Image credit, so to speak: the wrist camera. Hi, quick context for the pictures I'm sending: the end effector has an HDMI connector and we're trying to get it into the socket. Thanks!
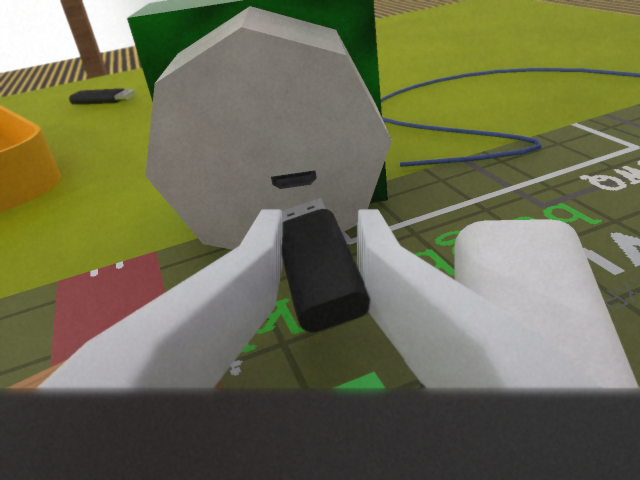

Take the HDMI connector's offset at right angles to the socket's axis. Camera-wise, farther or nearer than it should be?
Farther

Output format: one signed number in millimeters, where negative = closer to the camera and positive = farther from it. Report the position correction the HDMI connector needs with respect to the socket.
-4

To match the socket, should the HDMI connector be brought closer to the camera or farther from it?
Closer

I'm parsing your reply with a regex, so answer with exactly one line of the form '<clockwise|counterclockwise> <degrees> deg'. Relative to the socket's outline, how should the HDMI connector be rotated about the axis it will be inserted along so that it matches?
clockwise 8 deg

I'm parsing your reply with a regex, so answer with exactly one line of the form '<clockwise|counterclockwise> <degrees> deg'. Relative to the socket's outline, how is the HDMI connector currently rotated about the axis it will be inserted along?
counterclockwise 8 deg

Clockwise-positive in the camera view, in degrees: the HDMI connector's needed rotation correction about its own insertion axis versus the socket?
8°

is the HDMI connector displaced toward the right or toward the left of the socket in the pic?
toward the right

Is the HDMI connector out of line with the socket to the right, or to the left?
right

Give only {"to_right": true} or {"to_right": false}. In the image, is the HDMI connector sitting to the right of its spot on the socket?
{"to_right": true}

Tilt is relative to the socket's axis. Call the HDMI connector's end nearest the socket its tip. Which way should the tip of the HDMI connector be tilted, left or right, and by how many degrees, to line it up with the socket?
Right, 8 degrees
